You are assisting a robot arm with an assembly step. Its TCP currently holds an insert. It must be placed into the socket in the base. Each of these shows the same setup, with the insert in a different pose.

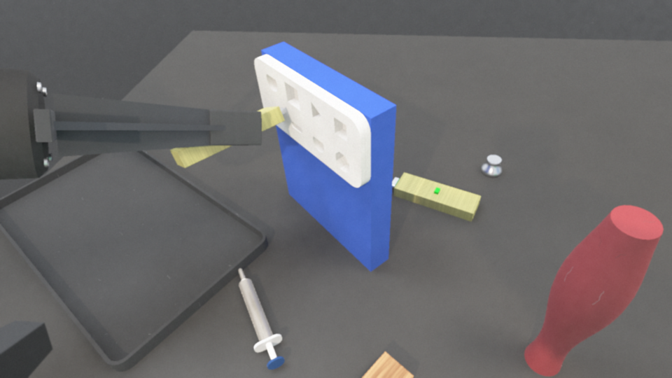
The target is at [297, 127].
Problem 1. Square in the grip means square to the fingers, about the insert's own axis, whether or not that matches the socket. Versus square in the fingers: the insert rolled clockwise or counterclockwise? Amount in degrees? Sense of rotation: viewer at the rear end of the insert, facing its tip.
0°

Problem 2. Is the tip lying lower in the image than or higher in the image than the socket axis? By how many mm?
higher, 14.7 mm

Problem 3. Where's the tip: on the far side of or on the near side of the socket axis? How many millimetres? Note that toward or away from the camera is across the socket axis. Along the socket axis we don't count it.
far side, 6.5 mm

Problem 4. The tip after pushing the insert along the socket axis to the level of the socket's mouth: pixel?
[284, 109]

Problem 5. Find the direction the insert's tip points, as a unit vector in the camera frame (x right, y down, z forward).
[0.78, -0.46, 0.41]

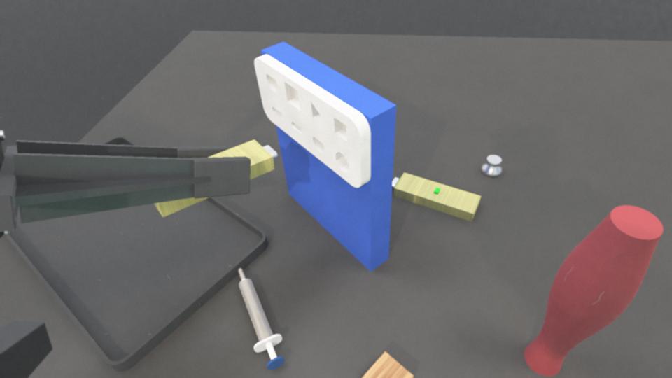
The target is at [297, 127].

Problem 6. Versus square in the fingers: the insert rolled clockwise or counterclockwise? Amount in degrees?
clockwise, 19°

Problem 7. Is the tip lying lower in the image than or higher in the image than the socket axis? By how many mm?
lower, 6.5 mm

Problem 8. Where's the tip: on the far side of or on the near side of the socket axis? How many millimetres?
near side, 7.4 mm

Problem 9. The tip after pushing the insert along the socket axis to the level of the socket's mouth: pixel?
[305, 134]

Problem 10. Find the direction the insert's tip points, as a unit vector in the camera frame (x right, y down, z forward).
[0.79, -0.39, 0.48]

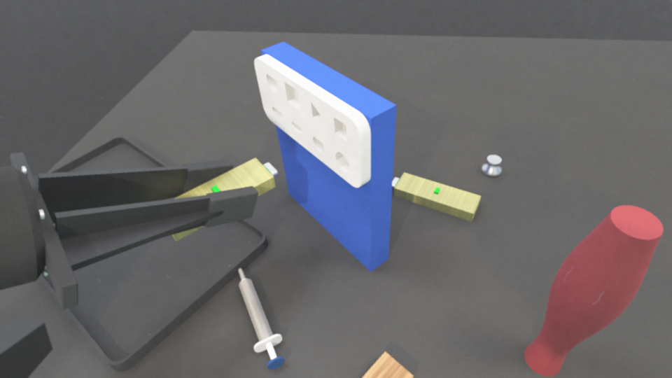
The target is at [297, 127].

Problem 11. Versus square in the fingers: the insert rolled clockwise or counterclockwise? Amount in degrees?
0°

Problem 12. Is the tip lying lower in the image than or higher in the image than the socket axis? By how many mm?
lower, 17.2 mm

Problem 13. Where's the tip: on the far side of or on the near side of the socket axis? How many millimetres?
far side, 10.1 mm

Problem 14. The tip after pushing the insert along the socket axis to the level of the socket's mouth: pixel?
[303, 152]

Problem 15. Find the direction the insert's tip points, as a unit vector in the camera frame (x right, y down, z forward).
[0.78, -0.46, 0.41]

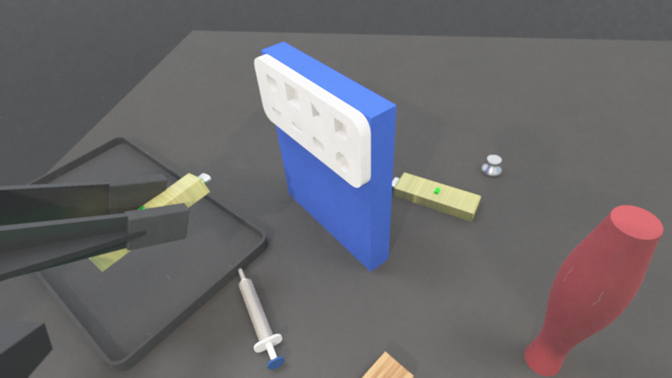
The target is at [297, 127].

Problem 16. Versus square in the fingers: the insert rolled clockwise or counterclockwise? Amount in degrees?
counterclockwise, 23°

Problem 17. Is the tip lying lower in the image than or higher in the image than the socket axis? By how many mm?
lower, 2.7 mm

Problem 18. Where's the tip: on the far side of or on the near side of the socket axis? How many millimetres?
far side, 4.1 mm

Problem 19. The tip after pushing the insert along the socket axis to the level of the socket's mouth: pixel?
[296, 132]

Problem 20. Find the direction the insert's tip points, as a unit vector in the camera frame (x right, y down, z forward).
[0.70, -0.60, 0.39]

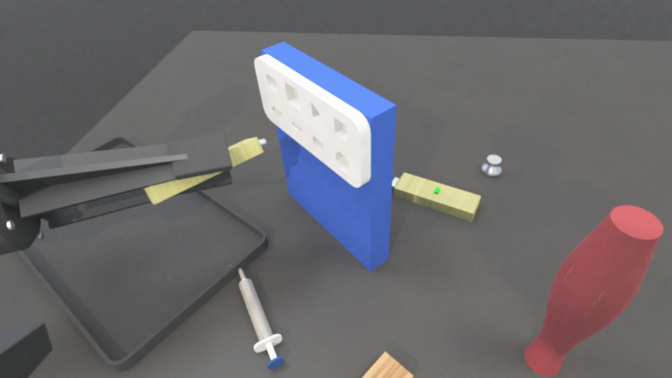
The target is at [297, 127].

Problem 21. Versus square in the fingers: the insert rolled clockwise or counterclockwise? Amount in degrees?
clockwise, 22°

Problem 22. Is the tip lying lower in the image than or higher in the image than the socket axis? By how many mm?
higher, 1.6 mm

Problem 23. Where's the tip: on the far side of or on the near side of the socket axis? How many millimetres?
far side, 0.5 mm

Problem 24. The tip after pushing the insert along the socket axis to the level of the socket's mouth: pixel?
[295, 125]

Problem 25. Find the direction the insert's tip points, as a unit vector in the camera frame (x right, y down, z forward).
[0.79, -0.45, 0.41]

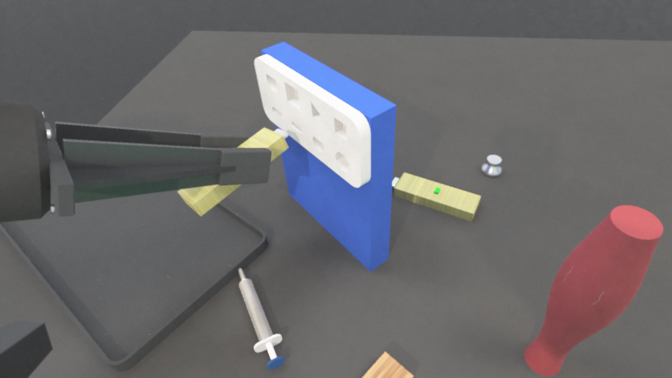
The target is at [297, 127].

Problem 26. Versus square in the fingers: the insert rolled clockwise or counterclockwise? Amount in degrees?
0°

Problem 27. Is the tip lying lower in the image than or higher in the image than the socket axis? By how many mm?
higher, 1.3 mm

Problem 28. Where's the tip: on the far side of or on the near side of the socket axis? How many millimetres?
far side, 1.8 mm

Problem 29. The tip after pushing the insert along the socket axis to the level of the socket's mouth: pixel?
[295, 126]

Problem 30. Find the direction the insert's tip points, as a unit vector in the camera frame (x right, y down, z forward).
[0.70, -0.62, 0.36]

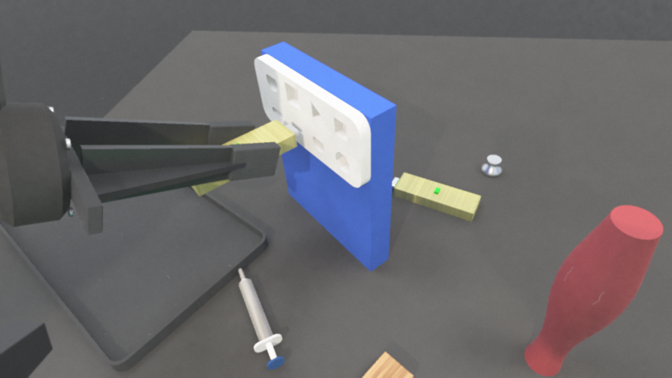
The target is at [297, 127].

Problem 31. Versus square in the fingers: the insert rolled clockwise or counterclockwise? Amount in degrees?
0°

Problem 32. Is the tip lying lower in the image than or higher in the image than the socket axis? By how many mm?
0.0 mm

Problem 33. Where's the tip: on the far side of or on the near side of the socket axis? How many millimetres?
0.0 mm

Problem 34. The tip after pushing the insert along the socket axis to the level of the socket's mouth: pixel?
[297, 127]

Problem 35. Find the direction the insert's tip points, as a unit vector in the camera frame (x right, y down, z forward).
[0.78, -0.46, 0.41]

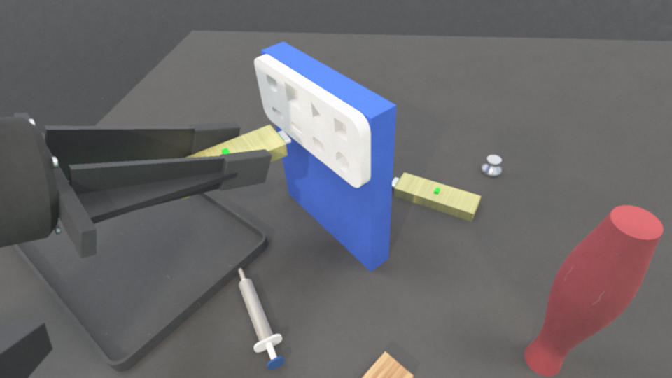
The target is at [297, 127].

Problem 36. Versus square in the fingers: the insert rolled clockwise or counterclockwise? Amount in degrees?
0°

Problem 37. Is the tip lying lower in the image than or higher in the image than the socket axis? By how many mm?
lower, 2.3 mm

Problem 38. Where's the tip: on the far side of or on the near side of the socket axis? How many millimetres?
near side, 3.5 mm

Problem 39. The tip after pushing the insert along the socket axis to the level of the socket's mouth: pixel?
[300, 129]

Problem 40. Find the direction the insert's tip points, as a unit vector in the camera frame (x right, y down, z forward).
[0.84, -0.40, 0.35]
